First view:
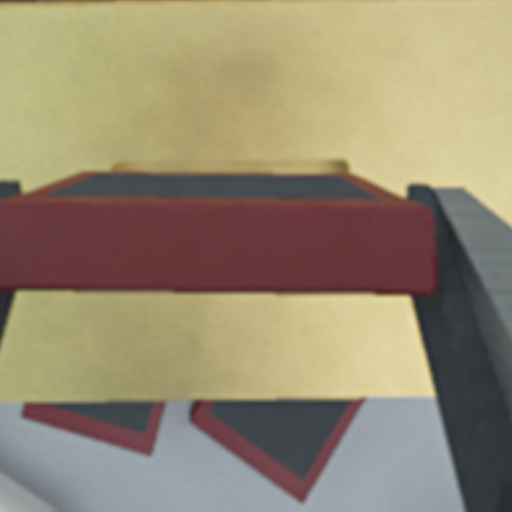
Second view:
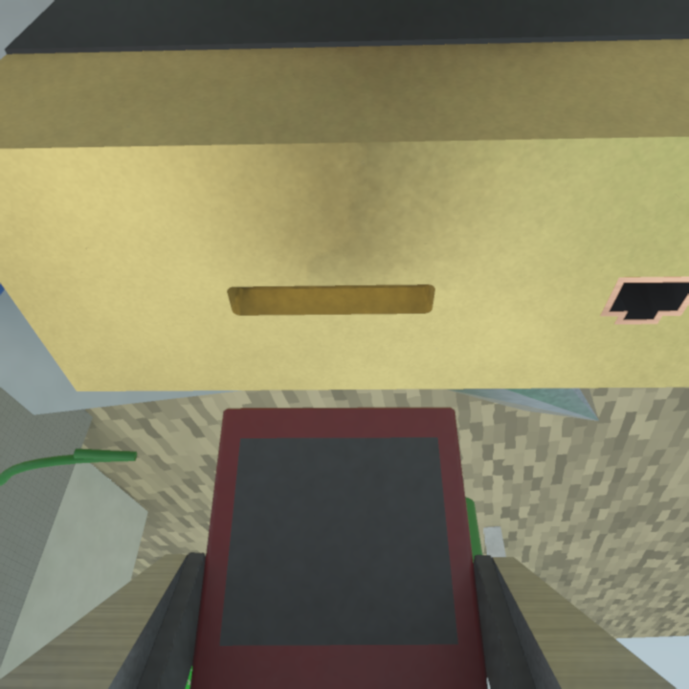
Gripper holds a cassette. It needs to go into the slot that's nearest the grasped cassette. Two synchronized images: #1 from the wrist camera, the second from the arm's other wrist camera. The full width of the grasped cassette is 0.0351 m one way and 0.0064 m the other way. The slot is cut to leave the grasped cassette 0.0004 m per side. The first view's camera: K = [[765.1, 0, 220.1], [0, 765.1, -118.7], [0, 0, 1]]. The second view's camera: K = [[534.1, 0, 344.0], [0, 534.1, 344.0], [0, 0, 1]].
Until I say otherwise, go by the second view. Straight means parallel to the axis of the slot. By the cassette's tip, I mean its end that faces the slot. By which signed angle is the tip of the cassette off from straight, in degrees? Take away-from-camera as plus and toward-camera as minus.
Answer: -10°

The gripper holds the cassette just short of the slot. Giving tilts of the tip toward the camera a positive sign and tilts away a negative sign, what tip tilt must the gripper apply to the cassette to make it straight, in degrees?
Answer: -10°

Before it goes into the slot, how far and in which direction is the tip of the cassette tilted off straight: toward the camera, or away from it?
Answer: 10° toward the camera

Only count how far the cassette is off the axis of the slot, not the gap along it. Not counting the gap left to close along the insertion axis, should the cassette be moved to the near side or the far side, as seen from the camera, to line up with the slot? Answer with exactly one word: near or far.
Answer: near

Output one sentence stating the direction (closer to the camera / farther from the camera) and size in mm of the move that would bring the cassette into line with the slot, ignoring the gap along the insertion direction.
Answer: Move it 4 mm closer to the camera.

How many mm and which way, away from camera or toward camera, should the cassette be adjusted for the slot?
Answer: 4 mm toward the camera.

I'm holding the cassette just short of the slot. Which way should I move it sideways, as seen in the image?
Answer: Left.
